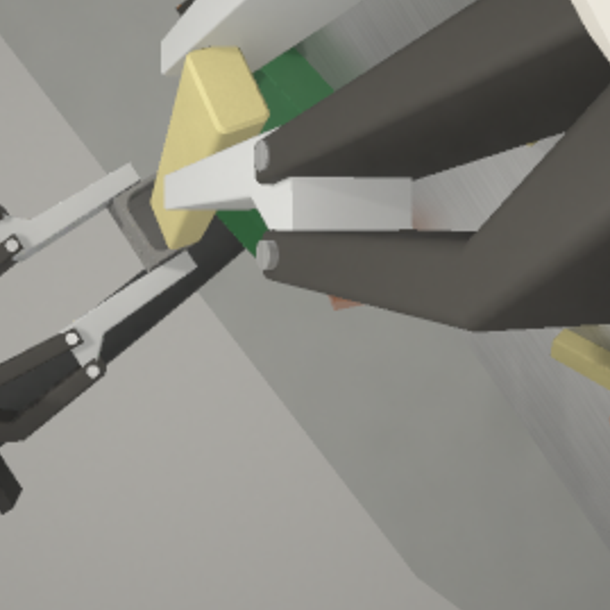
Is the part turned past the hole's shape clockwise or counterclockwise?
clockwise

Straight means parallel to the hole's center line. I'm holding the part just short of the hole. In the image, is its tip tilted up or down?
Down

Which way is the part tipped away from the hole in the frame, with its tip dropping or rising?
dropping

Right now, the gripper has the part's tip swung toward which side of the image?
Right

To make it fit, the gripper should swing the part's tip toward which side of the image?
Left

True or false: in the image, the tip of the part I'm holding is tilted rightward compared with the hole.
True

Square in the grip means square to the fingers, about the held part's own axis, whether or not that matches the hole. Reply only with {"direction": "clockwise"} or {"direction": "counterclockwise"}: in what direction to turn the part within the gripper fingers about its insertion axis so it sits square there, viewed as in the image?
{"direction": "clockwise"}

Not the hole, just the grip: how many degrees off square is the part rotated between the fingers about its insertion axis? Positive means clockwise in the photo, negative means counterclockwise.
-19°

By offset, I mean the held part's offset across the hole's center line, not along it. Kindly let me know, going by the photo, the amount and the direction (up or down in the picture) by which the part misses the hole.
Down, 6.1 mm
